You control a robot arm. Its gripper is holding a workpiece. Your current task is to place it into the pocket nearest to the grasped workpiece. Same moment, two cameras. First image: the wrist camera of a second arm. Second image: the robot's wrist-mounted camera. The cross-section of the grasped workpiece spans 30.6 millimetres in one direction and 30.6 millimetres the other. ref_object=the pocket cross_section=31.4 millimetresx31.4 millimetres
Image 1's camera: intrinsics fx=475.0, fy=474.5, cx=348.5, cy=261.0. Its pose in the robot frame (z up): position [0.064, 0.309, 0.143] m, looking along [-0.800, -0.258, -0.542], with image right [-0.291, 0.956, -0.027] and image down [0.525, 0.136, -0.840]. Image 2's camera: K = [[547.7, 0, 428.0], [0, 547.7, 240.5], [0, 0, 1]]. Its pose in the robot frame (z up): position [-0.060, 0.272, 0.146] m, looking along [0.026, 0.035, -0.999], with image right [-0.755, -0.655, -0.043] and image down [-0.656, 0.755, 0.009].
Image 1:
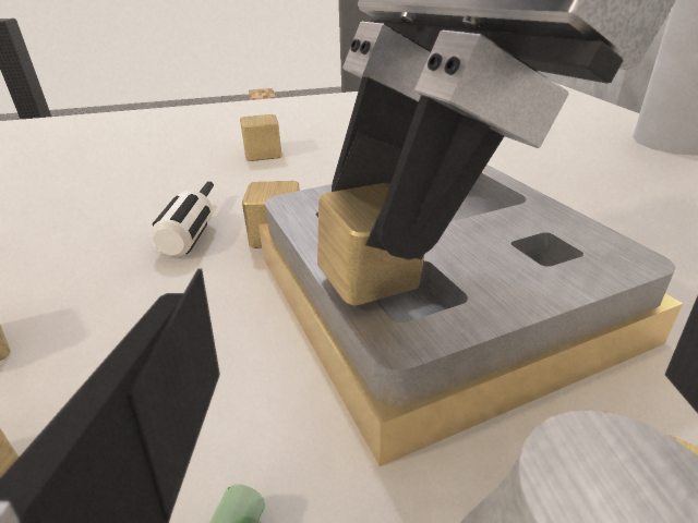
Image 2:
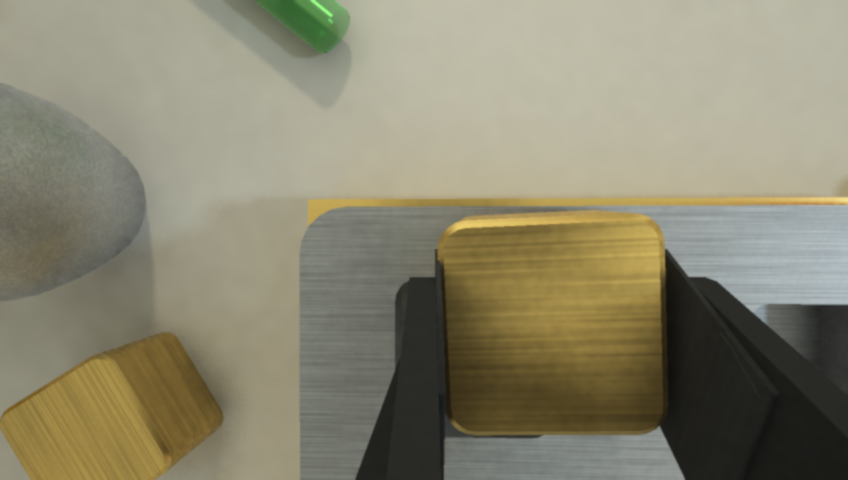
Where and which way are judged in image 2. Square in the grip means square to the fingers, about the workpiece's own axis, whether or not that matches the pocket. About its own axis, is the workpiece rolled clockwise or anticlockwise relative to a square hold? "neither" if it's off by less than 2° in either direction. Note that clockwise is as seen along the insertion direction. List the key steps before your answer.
Across its leading end, its midline runs from (459, 295) to (612, 290)
Square in the fingers, that would run from (459, 291) to (612, 294)
So it's rolled about 3° anticlockwise
So: Anticlockwise

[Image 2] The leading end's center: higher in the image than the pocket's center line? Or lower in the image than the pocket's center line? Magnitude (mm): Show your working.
Leading end at (534, 293), pocket at (474, 358)
Gap along the axis ≈ 3.3 mm
Pushed straight in, it lands at (532, 291)
Its miss has a component of 67.3 px toward the top of the picture
Scale that way ≈ 5.08 px/mm
Offset = 67.3 / 5.08 = 13.2 mm
So: Higher, 13.2 mm

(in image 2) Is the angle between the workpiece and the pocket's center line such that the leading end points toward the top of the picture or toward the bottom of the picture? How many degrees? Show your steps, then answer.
Leading end at (534, 293)
20 mm back along its center line: (545, 314)
If it were straight, that would be at (554, 306)
The difference has a component of 8.0 px toward the bottom of the picture
At about 6.5 px/mm, that's 8.0 / 6.5 = 1.2 mm
Its rear end leans asin(1.2 / 20) = 3° that way, so its leading end points toward the top of the picture
So: Up, 3°

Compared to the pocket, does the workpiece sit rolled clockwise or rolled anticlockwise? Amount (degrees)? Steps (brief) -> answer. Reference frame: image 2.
Across its leading end, its midline runs from (459, 295) to (612, 290)
Matched to the pocket, that would run from (459, 292) to (612, 294)
So it's rolled about 3° anticlockwise
So: Anticlockwise, 3°

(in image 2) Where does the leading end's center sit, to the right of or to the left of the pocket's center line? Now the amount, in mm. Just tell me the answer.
Right, 11.3 mm

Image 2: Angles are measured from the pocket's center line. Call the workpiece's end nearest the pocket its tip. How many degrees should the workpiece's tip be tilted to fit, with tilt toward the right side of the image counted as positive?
-4°
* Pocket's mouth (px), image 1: (412, 288)
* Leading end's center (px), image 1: (367, 274)
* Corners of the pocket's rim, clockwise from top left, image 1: (356, 277), (426, 258), (473, 300), (395, 325)
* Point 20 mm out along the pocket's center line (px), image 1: (415, 242)
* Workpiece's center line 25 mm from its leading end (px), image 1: (372, 217)
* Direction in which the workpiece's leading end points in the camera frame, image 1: [-0.06, 0.82, 0.57]
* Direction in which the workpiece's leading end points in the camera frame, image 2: [0.11, -0.07, 0.99]
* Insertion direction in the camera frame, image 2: [0.04, -0.01, 1.00]
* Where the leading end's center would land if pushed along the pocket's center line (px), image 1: (367, 282)

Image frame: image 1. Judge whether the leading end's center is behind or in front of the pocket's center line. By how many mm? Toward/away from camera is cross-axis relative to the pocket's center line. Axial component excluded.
Behind, 3.5 mm

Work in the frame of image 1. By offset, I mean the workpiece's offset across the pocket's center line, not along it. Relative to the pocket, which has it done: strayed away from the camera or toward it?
away
